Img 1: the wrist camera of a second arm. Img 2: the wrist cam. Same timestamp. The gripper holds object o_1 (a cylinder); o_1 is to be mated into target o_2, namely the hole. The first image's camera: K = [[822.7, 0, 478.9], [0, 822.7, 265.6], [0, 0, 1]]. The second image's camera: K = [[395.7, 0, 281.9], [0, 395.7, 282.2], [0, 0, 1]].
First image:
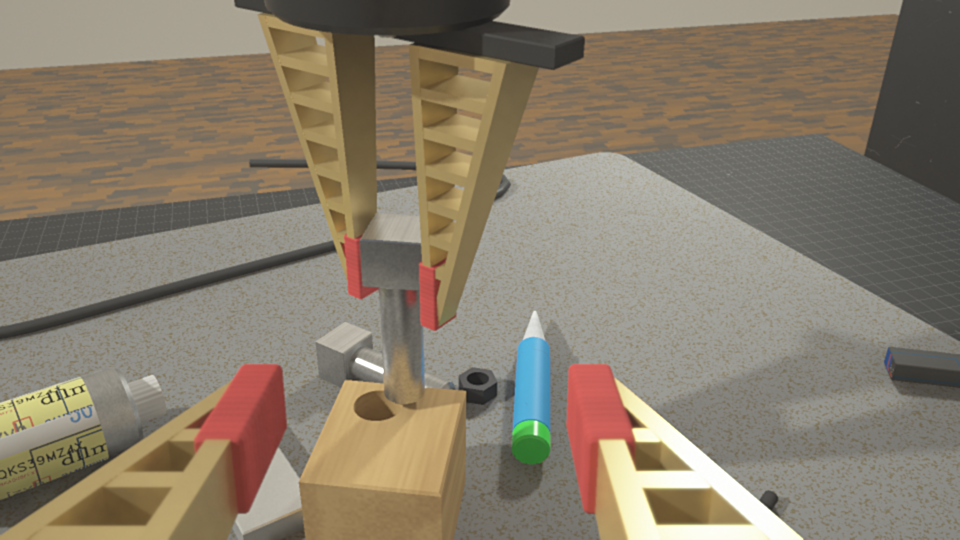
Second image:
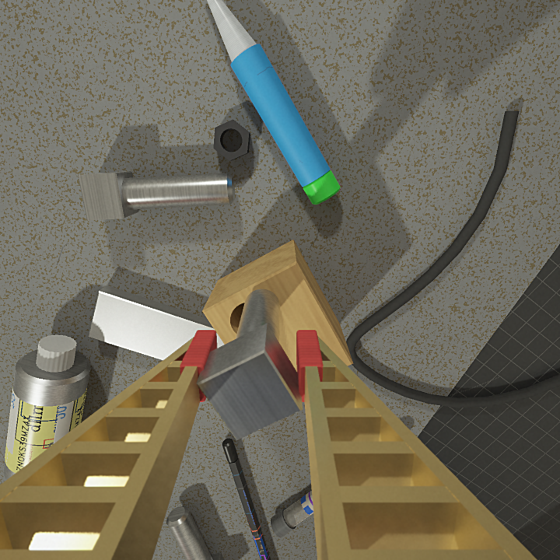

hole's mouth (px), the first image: [378, 405]
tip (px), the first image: [404, 395]
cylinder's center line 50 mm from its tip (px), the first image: [400, 276]
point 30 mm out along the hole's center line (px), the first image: [374, 336]
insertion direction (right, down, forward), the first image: [-0.01, 0.88, 0.48]
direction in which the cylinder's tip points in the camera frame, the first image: [-0.01, 0.88, 0.48]
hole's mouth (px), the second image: [250, 320]
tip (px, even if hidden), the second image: [262, 304]
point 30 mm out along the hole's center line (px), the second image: [244, 353]
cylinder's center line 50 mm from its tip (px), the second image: [254, 362]
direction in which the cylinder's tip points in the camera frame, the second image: [0.00, -0.31, 0.95]
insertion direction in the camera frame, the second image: [0.00, -0.31, 0.95]
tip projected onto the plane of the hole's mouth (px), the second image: [262, 302]
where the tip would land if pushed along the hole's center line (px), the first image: [404, 399]
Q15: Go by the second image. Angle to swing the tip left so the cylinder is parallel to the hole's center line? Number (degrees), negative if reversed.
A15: 0
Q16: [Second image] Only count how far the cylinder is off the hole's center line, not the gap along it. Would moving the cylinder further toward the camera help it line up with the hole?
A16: No
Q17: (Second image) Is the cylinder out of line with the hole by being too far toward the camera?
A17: Yes
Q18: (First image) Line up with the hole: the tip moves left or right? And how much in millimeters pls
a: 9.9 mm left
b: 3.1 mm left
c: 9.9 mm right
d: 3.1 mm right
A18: a
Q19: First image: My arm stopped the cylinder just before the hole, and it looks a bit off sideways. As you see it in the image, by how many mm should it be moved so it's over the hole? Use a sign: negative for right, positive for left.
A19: +9.9 mm
